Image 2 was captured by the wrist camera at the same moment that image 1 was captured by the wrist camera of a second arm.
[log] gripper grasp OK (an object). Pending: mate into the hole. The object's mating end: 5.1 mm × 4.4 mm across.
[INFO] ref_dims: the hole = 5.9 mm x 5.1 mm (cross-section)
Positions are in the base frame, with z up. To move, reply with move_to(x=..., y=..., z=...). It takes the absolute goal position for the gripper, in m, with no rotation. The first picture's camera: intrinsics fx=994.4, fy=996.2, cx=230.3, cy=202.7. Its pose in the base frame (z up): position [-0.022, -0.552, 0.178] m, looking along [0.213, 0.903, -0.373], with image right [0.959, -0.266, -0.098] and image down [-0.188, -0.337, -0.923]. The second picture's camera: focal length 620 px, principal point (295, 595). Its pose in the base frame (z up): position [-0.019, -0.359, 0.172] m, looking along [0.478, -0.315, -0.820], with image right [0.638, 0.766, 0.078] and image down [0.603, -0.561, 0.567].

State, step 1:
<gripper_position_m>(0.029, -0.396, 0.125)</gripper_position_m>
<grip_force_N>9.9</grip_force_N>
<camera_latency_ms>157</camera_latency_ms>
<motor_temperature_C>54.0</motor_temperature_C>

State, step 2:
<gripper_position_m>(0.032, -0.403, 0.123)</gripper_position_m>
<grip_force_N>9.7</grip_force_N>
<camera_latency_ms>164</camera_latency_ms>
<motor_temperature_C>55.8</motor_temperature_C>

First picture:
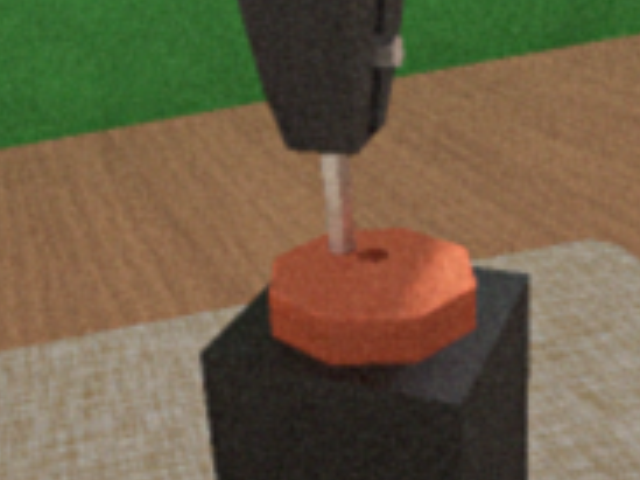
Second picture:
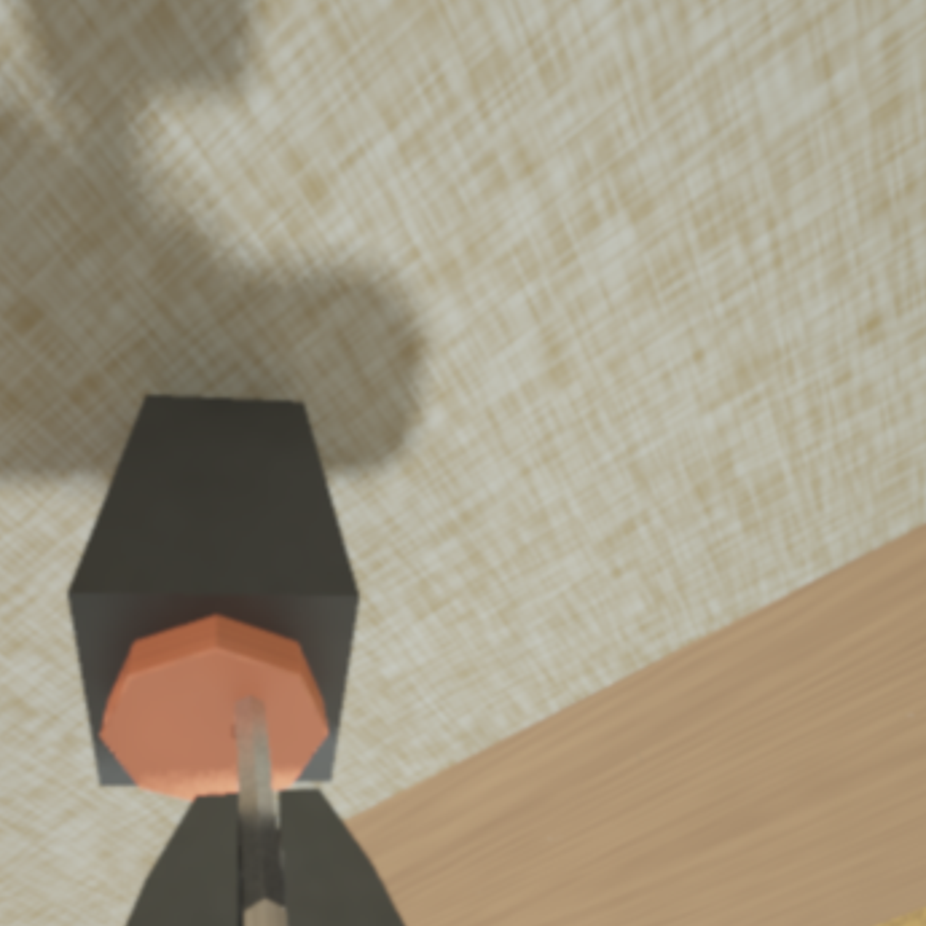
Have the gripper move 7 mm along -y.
move_to(x=0.032, y=-0.410, z=0.123)
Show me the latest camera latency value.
164 ms
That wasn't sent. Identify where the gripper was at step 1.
(0.029, -0.396, 0.125)
